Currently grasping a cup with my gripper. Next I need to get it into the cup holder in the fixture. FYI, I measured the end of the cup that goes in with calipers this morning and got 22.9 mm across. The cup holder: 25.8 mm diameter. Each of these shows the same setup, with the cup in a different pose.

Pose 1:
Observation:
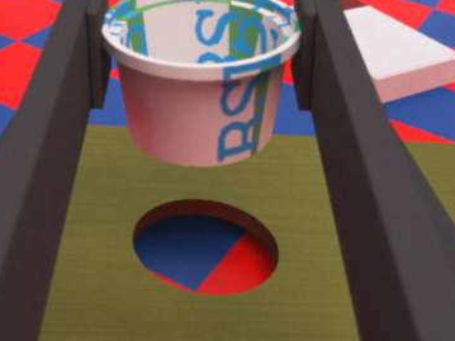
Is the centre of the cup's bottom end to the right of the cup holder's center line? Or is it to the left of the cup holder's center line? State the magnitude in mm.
Left, 3.9 mm

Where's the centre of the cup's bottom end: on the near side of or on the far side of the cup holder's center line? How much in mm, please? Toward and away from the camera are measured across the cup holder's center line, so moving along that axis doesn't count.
Near side, 3.1 mm

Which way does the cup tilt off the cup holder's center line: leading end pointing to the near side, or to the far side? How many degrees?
Far side, 1°

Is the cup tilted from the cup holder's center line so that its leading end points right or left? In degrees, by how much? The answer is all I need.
Right, 7°

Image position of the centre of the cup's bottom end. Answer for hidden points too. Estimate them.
[200, 126]

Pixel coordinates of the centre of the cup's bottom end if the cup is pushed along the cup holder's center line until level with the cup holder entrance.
[182, 250]

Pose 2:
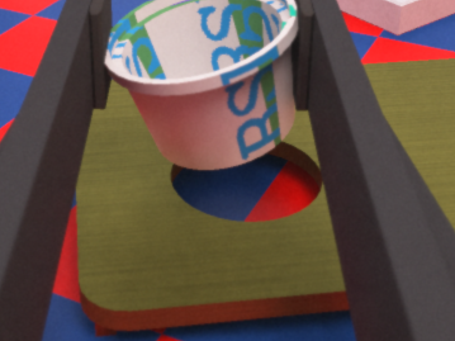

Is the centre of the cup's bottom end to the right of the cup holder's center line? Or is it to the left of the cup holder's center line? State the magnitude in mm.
Left, 3.7 mm

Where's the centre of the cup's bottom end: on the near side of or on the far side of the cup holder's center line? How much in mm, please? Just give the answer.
Near side, 3.5 mm

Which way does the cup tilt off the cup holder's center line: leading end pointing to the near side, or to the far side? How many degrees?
Far side, 5°

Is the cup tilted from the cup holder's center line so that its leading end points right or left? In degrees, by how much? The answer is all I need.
Right, 14°

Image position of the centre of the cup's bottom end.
[224, 123]

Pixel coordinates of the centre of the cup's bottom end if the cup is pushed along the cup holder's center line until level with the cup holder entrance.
[223, 185]

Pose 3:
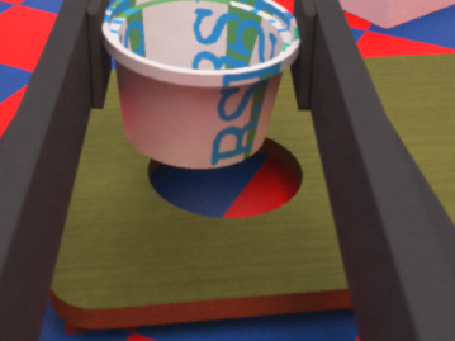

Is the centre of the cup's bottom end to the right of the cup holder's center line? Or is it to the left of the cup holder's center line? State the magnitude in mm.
Left, 5.2 mm

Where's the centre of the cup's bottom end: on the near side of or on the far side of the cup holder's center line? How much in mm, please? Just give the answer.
Near side, 1.4 mm

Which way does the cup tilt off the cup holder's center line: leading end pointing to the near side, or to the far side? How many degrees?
Far side, 2°

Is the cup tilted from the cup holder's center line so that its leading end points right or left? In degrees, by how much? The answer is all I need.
Left, 2°

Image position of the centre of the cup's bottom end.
[194, 126]

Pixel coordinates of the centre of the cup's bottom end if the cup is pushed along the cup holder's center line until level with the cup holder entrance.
[193, 173]

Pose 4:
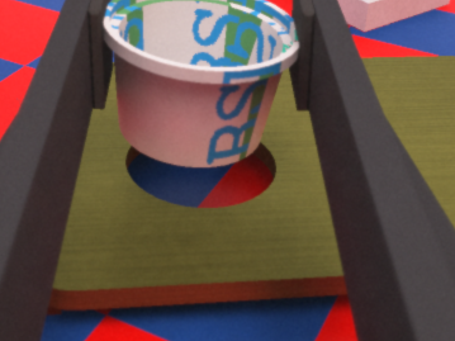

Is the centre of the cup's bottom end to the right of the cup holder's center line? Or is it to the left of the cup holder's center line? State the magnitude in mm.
Left, 2.1 mm

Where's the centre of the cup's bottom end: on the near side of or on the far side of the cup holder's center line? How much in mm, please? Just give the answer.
Near side, 5.7 mm

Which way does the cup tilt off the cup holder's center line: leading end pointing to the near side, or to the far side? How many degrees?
0°

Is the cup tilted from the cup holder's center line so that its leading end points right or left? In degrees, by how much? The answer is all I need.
Left, 3°

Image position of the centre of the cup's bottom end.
[190, 125]

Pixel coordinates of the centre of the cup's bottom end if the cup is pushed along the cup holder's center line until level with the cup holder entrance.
[187, 180]

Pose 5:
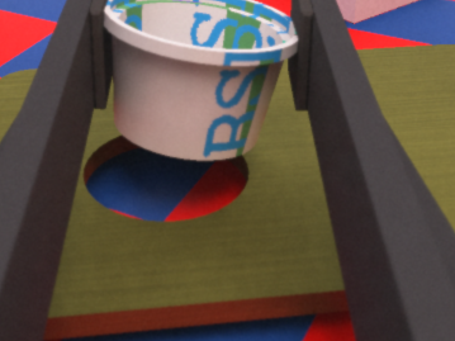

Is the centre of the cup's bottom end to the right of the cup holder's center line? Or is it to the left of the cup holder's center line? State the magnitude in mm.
Right, 3.2 mm

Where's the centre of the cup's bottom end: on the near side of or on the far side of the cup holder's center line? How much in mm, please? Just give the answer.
Far side, 4.2 mm

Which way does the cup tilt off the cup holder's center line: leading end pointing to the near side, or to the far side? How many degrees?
Near side, 6°

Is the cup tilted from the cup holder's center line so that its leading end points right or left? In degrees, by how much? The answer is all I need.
Left, 8°

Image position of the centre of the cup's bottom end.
[186, 125]

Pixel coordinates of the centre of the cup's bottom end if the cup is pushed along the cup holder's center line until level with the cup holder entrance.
[186, 155]

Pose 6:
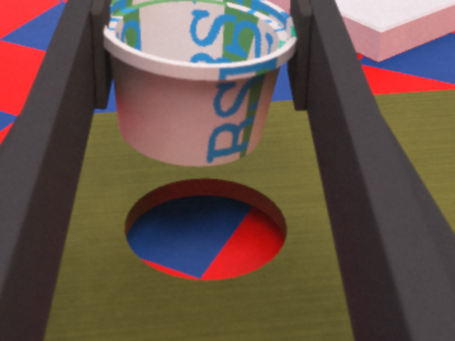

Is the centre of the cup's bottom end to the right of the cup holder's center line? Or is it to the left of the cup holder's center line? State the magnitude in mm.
Left, 2.6 mm

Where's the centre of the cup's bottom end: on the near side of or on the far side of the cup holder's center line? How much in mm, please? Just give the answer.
Far side, 7.1 mm

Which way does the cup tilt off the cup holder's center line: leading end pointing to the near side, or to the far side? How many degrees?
0°

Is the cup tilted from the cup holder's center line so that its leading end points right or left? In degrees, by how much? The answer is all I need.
Left, 4°

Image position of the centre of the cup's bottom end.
[190, 126]

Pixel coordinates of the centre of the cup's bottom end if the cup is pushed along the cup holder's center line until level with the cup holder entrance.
[190, 198]

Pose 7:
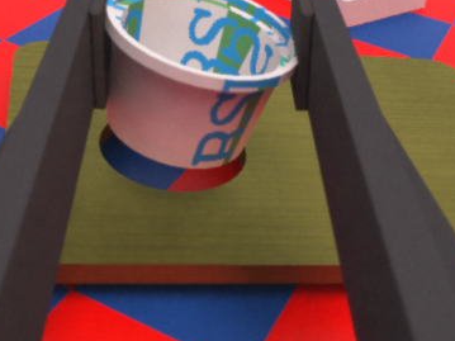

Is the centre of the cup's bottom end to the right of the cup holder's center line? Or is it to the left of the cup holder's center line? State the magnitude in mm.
0.0 mm

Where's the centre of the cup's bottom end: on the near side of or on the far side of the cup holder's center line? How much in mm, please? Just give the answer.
Near side, 8.3 mm

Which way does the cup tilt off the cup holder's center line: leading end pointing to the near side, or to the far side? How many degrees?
Far side, 1°

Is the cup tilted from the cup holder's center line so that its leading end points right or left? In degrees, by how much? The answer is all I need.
Left, 7°

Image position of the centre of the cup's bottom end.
[175, 123]

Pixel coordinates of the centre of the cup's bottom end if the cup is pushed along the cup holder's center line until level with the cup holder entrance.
[169, 173]

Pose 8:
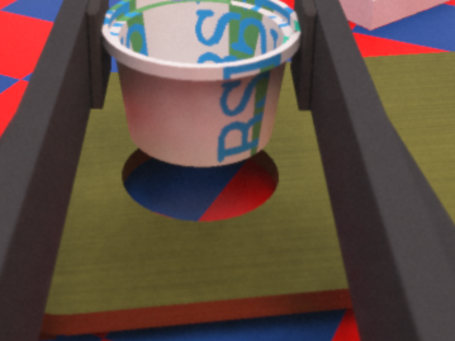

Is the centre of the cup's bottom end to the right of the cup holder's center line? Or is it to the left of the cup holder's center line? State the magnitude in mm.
0.0 mm

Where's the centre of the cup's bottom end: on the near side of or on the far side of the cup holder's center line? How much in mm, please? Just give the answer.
0.0 mm

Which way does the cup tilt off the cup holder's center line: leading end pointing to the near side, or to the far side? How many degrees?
0°

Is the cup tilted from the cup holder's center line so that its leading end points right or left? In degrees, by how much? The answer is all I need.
0°

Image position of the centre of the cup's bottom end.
[200, 126]

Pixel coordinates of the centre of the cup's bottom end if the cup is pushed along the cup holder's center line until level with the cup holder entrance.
[200, 172]
